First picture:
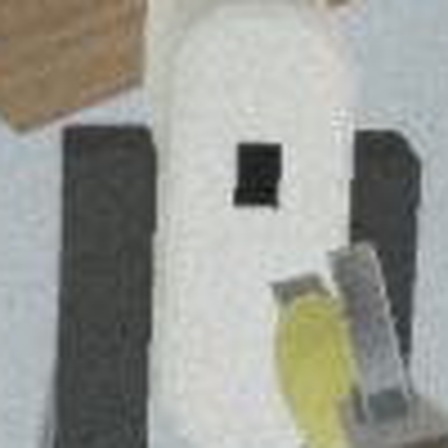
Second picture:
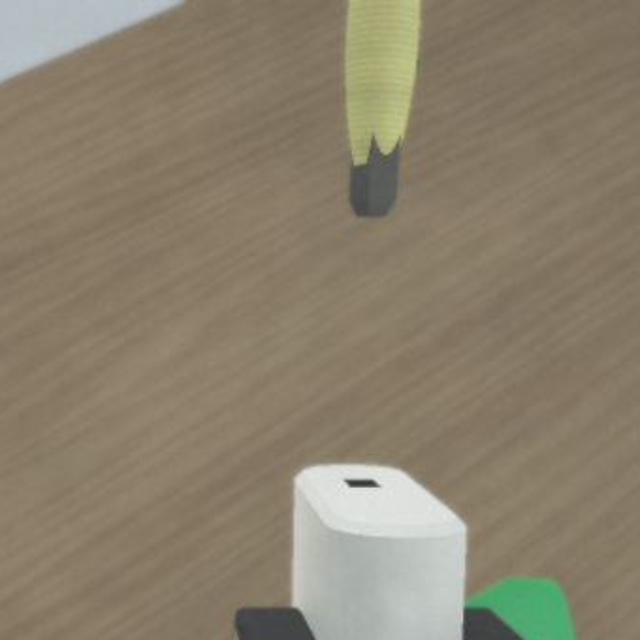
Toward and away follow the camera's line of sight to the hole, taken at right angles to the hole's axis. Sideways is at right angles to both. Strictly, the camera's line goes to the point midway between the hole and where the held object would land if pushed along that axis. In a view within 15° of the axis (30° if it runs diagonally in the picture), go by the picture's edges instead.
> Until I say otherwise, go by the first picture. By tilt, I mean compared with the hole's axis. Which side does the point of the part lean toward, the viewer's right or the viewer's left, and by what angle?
The viewer's left, 3°

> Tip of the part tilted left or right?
Left

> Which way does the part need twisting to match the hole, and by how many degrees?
Clockwise, 16°

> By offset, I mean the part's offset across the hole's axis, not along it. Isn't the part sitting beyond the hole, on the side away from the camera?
Yes
